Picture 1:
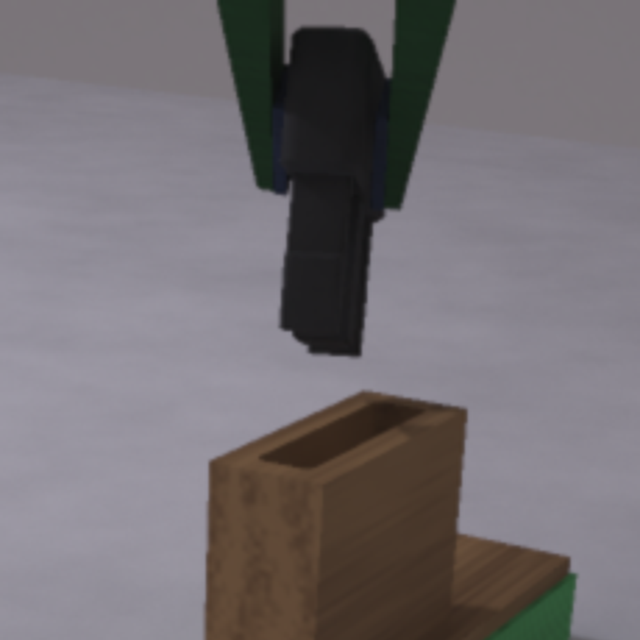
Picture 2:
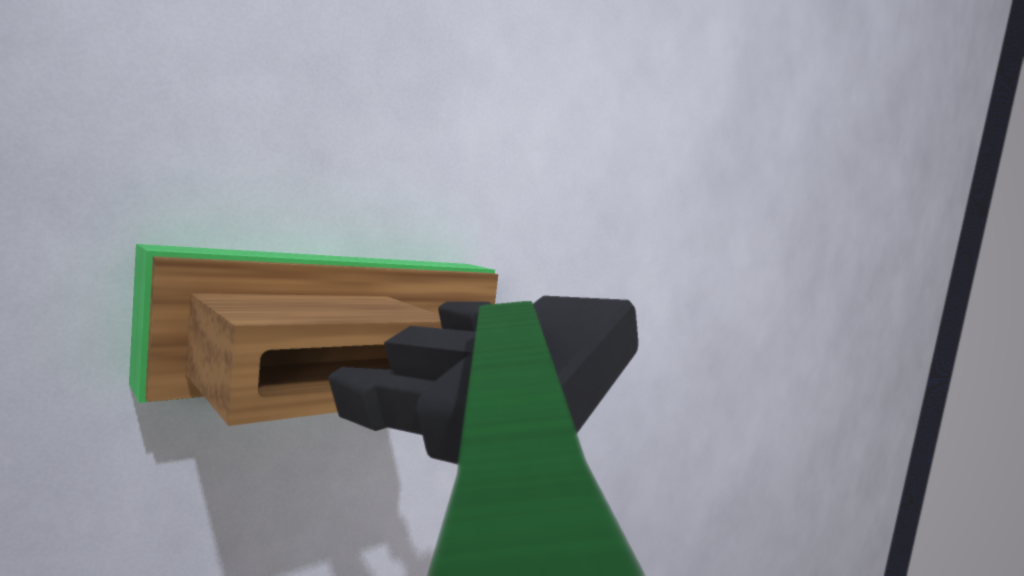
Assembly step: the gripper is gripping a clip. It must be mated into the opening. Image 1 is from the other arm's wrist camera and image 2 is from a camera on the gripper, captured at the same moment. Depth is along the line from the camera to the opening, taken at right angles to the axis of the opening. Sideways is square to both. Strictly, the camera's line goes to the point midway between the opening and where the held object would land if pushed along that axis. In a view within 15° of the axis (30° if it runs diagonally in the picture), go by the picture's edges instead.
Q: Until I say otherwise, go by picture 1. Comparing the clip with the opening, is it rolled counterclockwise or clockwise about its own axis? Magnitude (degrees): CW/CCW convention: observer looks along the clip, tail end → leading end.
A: counterclockwise, 20°
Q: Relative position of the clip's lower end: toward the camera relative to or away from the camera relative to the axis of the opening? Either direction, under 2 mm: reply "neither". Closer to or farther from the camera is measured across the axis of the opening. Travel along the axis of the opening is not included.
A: away
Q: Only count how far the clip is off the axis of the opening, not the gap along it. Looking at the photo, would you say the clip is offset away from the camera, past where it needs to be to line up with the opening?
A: Yes
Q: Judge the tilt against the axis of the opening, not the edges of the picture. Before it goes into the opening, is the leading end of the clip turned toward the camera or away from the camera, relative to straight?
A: toward
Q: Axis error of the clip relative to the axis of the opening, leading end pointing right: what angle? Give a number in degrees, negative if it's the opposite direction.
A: -2
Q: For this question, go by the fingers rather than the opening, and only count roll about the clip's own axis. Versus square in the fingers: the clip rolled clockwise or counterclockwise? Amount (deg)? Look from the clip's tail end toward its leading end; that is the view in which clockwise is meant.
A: clockwise, 1°
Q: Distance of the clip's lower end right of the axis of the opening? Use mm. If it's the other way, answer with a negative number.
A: -4.1
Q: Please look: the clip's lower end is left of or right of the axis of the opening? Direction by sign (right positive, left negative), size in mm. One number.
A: -4.1
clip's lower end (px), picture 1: (322, 343)
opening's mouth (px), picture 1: (345, 433)
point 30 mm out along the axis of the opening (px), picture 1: (358, 220)
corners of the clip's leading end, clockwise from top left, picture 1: (278, 327), (336, 331), (361, 357), (309, 354)
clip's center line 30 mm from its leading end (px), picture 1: (341, 128)
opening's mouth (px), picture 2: (357, 367)
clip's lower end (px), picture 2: (400, 353)
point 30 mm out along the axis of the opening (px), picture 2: (441, 416)
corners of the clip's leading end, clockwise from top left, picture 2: (327, 376), (448, 300), (455, 335), (339, 419)
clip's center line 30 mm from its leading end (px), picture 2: (544, 371)
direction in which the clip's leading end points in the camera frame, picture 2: [-0.86, -0.04, 0.51]
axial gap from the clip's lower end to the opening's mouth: 11.8 mm
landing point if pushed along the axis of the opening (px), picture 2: (370, 338)
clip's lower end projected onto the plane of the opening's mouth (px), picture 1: (317, 423)
